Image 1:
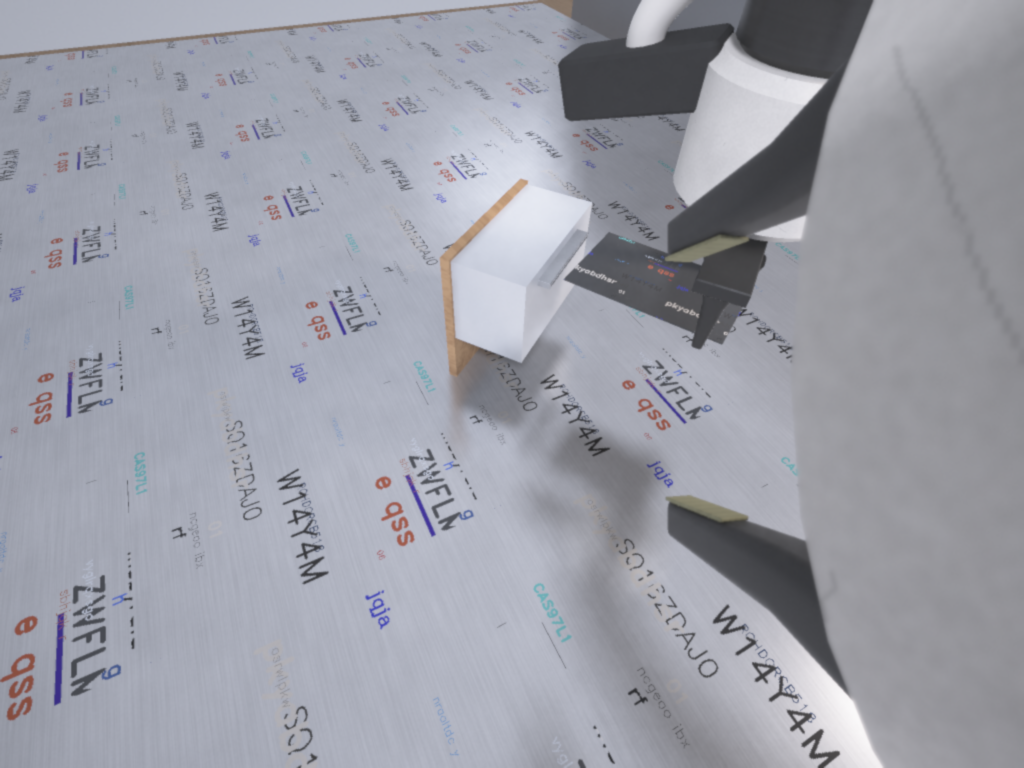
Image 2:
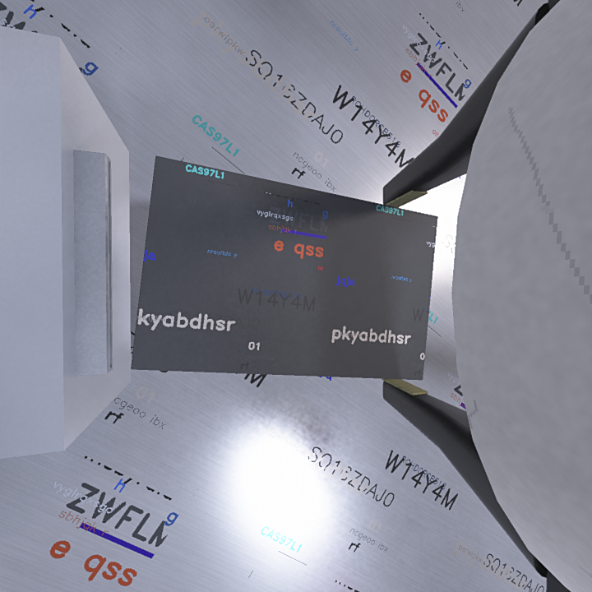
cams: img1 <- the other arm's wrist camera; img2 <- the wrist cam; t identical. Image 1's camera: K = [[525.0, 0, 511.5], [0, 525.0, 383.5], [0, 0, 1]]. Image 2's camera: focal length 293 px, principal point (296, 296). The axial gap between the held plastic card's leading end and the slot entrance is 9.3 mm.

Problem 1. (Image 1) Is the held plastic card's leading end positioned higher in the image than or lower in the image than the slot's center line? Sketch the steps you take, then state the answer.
Leading end at (587, 254), slot at (570, 259)
Gap along the axis ≈ 9.3 mm
Pushed straight in, it lands at (571, 249)
Its miss has a component of 9.7 px toward the top of the picture
Scale that way ≈ 1.83 px/mm
Offset = 9.7 / 1.83 = 5.3 mm
Final answer: higher
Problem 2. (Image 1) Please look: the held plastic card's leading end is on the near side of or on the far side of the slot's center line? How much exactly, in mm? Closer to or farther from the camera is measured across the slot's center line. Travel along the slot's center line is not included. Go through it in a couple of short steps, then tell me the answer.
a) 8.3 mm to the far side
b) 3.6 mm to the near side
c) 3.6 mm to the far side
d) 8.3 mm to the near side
Image 1: leading end at (587, 254), slot at (570, 259)
Image 2: leading end at (143, 261), slot at (110, 264)
Let g be the gap along the axis, d the offset away from image 1's camera, and s the offset downward in image 1
s ≈ -5.3 mm
In image 1 it looks 8.1 mm out along the axis: 0.97 g + 0.25 d = 8.1
In image 2 it looks -0.8 mm across the axis (down is positive): -0.76 d + 0.66 s = -0.8
Solving: g = 9.3 mm, d = -3.6 mm
Final answer: b
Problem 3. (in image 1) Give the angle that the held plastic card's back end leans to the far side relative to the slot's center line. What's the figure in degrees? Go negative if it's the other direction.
-5
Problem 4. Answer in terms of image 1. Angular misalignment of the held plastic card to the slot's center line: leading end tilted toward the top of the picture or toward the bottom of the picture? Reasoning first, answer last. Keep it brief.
Leading end at (587, 254)
50 mm back along its center line: (671, 287)
If it were straight, that would be at (675, 281)
The difference has a component of 6.2 px toward the bottom of the picture
At about 1.97 px/mm, that's 6.2 / 1.97 = 3.1 mm
Its back end leans asin(3.1 / 50) = 4° that way, so its leading end points toward the top of the picture
Final answer: up
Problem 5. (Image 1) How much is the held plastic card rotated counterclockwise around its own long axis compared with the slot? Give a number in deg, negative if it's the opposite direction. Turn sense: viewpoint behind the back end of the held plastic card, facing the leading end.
0
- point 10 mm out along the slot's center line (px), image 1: (586, 264)
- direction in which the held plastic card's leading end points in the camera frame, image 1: [-0.84, -0.42, 0.34]
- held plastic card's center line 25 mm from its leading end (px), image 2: (243, 274)
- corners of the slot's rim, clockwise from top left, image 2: (108, 163), (110, 165), (111, 363), (110, 364)
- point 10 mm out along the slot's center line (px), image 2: (151, 265)
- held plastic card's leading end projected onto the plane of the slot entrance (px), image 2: (101, 260)
